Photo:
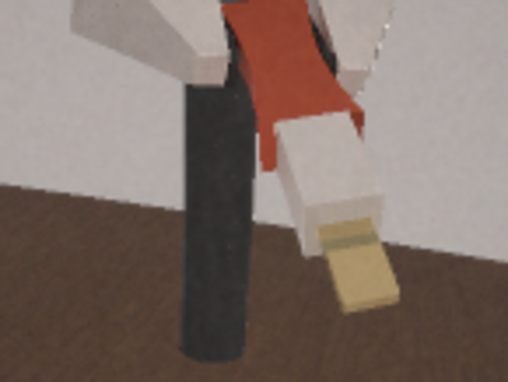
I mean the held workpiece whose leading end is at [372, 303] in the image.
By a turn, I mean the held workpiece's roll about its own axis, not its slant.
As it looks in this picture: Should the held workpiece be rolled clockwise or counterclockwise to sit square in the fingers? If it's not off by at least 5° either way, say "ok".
Clockwise

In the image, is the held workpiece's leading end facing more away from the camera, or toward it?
Toward

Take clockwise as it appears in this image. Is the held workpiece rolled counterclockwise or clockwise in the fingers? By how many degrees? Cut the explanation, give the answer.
Counterclockwise, 16°
